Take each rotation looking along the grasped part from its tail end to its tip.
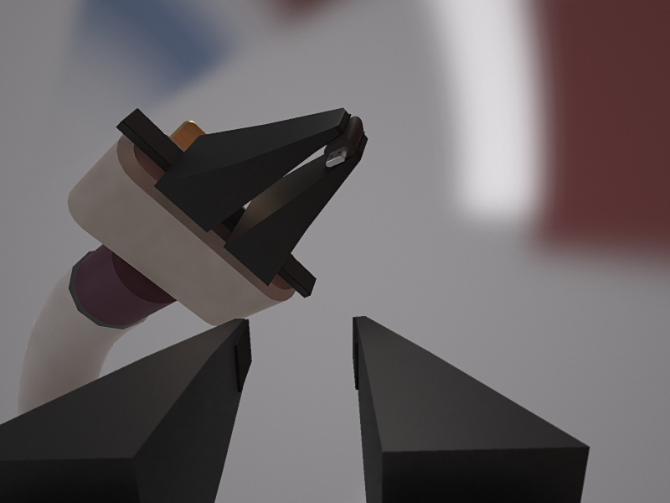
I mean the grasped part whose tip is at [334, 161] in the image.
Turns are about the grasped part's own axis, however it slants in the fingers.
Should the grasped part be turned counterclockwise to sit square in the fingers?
No
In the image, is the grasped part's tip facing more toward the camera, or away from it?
Toward
